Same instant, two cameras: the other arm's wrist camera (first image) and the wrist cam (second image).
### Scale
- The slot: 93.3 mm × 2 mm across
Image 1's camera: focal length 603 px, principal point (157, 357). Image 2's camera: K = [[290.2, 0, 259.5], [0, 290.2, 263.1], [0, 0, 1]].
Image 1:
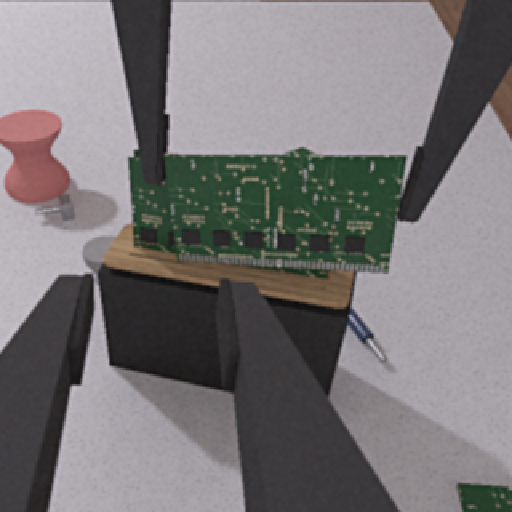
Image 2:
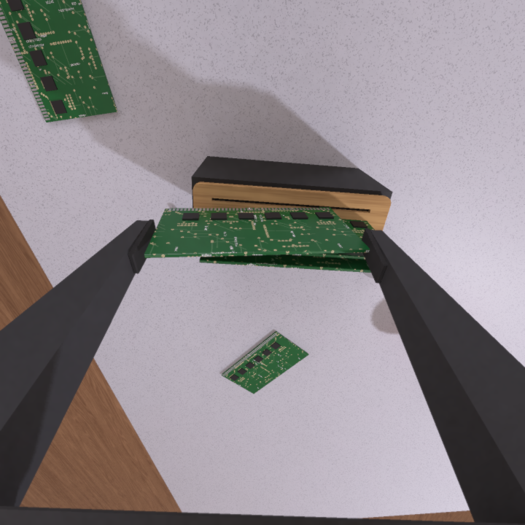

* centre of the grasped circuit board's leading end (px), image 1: (277, 266)
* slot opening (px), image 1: (223, 270)
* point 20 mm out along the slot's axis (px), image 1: (225, 233)
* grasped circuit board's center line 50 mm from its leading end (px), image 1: (278, 161)
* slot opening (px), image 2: (292, 205)
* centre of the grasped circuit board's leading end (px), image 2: (250, 209)
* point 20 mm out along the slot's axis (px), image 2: (296, 218)
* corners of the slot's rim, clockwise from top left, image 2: (215, 198), (367, 209), (366, 212), (215, 201)
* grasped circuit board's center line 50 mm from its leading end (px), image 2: (261, 250)
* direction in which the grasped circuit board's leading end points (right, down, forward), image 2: [-0.12, -0.51, 0.85]
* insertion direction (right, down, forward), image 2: [-0.02, -0.50, 0.87]
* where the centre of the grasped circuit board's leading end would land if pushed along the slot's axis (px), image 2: (250, 205)
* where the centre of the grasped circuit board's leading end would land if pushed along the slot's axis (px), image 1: (276, 276)
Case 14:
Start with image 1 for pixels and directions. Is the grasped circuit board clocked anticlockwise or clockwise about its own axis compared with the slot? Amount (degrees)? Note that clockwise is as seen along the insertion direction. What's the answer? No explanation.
anticlockwise, 2 degrees
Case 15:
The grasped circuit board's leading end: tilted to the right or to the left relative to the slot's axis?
right
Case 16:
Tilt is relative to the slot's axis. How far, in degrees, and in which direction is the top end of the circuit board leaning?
6° to the left
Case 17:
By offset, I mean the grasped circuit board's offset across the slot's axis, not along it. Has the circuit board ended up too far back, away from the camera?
No
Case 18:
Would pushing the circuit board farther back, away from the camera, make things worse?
No
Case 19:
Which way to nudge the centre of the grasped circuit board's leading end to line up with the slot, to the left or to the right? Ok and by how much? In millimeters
left, 24.1 mm
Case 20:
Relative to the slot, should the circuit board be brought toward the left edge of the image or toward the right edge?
It should be brought toward the left edge.
